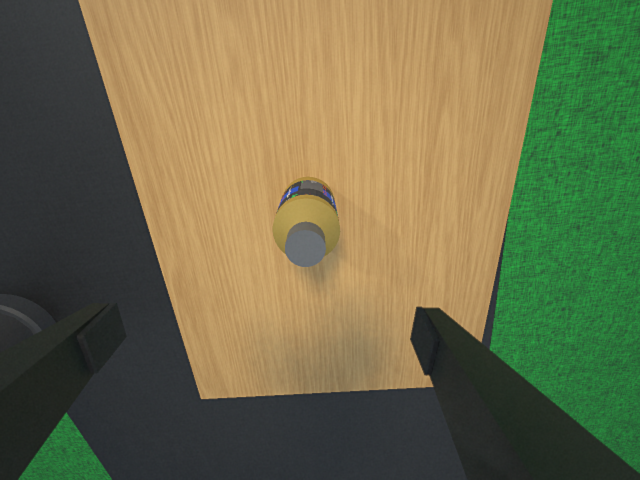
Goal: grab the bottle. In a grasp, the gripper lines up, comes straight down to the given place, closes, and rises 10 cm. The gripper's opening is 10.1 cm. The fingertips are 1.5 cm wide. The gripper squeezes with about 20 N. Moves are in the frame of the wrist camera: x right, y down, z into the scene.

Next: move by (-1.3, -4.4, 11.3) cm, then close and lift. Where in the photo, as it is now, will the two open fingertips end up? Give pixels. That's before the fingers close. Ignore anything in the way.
(207, 216) and (347, 219)

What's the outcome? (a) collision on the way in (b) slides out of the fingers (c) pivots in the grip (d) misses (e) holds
b

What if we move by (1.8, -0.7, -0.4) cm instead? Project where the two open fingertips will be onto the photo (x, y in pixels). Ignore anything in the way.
(170, 302) and (469, 306)

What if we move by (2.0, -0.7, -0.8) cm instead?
(169, 305) and (480, 309)

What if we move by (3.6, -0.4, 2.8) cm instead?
(247, 293) and (474, 296)

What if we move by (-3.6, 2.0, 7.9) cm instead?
(146, 318) and (314, 320)

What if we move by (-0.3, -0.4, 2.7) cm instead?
(155, 293) and (387, 296)

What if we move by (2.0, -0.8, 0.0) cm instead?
(180, 295) and (468, 299)

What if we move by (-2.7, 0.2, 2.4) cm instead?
(95, 309) and (332, 312)
